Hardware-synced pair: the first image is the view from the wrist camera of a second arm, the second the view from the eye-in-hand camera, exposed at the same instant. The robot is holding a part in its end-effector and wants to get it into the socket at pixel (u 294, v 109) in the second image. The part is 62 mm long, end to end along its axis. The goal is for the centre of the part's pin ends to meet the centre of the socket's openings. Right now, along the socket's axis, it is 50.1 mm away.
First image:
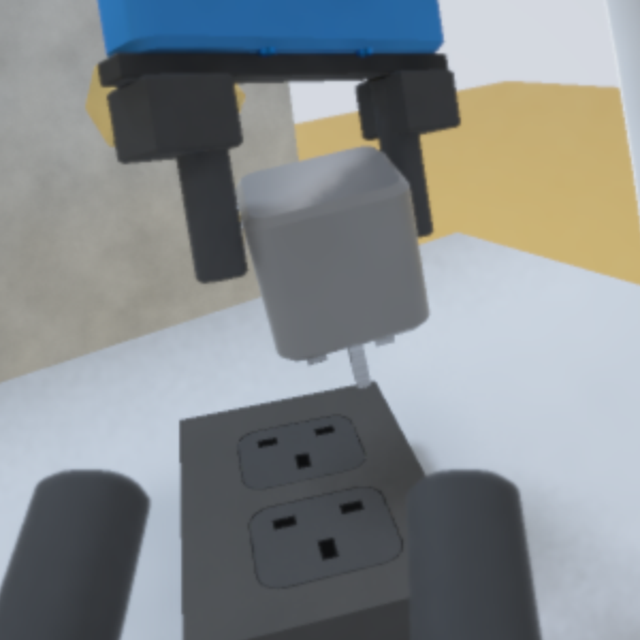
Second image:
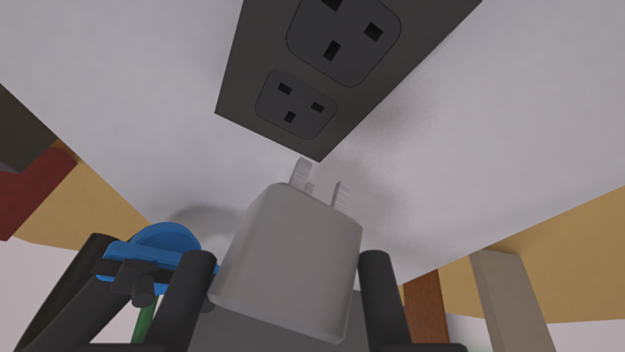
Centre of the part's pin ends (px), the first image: (357, 367)
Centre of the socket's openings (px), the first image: (323, 533)
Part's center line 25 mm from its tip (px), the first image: (342, 296)
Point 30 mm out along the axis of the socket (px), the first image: (312, 449)
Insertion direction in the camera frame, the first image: [0.09, 0.95, 0.30]
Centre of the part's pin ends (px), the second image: (315, 180)
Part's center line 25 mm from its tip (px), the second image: (299, 226)
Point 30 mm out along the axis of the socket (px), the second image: (285, 144)
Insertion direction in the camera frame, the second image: [0.13, -0.81, 0.57]
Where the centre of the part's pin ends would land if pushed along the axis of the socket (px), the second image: (325, 114)
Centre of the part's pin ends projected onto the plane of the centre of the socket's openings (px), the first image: (372, 506)

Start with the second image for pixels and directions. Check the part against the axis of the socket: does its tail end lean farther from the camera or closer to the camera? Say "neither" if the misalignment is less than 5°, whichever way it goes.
neither

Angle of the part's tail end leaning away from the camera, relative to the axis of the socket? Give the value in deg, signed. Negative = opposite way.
4

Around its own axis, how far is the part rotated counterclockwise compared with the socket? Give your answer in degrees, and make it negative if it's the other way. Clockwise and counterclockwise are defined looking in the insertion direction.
-1

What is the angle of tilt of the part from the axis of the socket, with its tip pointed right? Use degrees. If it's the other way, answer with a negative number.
8
